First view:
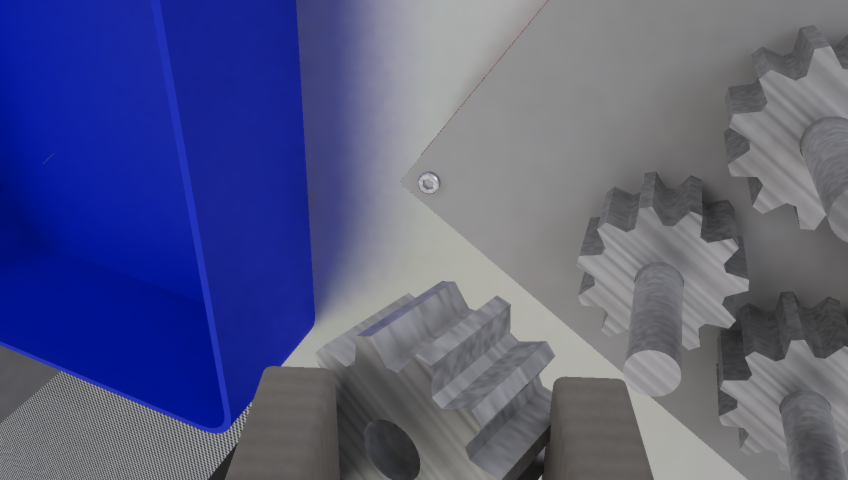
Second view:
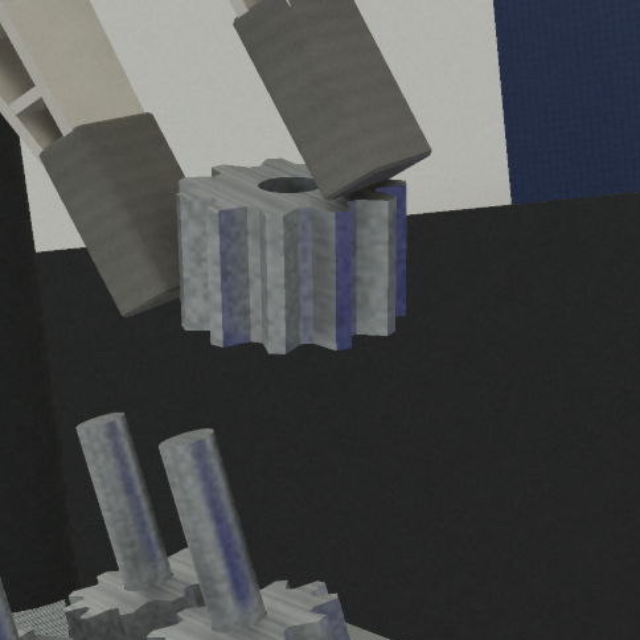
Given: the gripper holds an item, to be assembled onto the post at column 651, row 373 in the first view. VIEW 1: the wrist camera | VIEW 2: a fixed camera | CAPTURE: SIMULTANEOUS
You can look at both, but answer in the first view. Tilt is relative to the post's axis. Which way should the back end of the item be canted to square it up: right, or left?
It should be canted right.
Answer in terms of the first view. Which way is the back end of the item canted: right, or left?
It's canted left.
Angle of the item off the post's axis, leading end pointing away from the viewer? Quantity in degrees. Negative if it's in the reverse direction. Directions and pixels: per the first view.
1.5
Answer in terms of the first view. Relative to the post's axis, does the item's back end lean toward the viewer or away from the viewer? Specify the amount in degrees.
1.5° toward
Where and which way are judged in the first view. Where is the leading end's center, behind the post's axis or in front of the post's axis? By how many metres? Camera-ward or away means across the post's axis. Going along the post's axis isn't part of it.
0.0012 m in front
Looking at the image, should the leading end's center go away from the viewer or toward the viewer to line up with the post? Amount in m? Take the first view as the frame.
0.0012 m away
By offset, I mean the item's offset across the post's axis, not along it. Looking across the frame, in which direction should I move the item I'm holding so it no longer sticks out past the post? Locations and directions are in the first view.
To the right.
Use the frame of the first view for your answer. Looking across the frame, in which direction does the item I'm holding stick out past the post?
To the left.
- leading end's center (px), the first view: [469, 383]
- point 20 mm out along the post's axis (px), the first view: [645, 457]
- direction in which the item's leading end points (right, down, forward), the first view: [0.57, -0.32, 0.76]
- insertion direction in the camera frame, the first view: [0.30, -0.43, 0.85]
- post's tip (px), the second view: [186, 438]
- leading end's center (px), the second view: [292, 315]
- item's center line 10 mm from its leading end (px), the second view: [291, 248]
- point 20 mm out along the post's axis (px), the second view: [150, 316]
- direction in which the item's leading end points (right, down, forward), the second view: [0.02, 0.93, 0.36]
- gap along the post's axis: 0.0166 m
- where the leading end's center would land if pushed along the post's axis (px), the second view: [322, 423]
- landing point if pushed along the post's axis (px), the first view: [494, 325]
